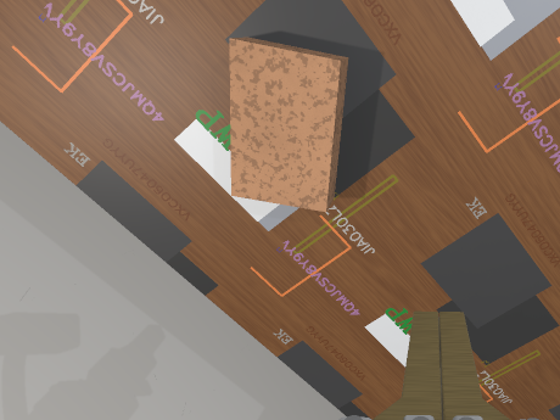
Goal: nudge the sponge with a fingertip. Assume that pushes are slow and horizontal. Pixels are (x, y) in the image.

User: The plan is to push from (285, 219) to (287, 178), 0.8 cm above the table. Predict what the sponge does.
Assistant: It slides along with almost no turn.
